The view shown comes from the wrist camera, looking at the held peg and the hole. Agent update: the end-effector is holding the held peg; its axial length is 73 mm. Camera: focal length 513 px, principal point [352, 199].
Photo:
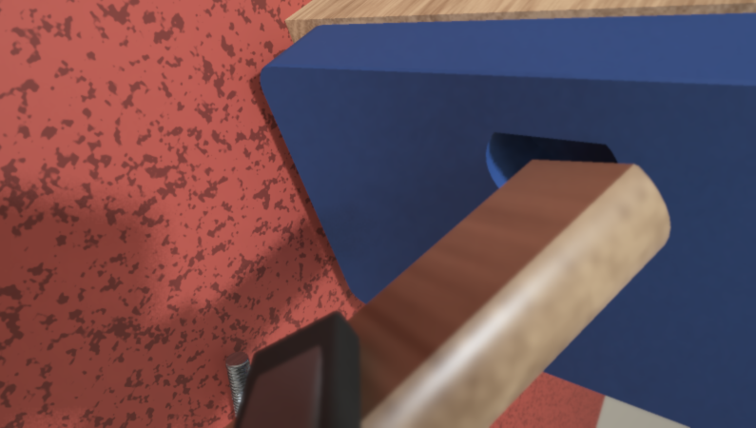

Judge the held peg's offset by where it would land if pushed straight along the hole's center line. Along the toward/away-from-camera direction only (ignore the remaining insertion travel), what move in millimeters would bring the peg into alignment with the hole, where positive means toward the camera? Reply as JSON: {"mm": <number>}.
{"mm": -10.2}

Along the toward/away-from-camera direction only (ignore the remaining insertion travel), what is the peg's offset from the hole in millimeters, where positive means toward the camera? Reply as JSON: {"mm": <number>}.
{"mm": 10.2}

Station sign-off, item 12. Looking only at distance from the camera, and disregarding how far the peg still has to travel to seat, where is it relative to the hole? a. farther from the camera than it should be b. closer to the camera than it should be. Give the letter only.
b

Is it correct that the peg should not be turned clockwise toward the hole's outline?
No

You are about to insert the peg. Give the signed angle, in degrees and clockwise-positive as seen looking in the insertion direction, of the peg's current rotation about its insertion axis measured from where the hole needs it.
-22°

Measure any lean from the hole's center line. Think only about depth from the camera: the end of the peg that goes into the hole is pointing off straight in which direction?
Toward the camera

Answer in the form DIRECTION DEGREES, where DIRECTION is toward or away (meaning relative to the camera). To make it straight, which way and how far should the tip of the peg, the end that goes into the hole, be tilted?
away 12

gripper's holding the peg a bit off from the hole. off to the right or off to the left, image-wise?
to the right

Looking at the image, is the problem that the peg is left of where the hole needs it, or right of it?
It's right of it.

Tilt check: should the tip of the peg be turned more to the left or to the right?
left

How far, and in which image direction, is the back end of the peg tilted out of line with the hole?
16° to the left

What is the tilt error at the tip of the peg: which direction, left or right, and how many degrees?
Right, 16°
